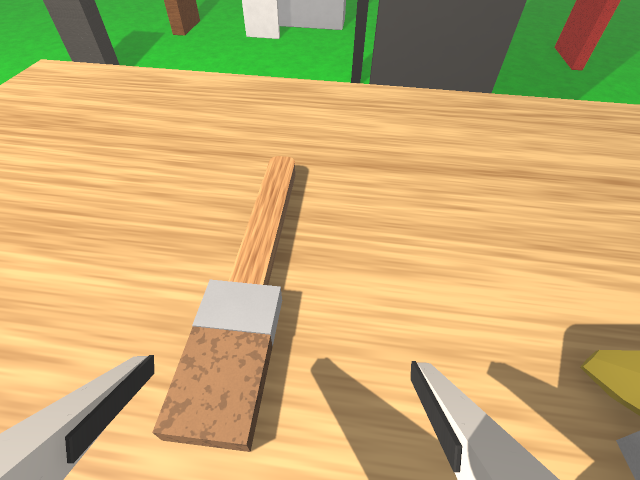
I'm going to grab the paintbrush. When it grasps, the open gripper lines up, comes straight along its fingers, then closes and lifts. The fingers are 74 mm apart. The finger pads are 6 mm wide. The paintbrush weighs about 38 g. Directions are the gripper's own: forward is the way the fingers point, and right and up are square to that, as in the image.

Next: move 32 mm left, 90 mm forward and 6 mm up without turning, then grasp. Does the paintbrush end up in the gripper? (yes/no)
yes

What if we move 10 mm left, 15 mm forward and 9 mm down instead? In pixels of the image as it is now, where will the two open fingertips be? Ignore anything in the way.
(145, 366) and (366, 371)

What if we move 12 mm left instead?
(114, 362) and (370, 368)
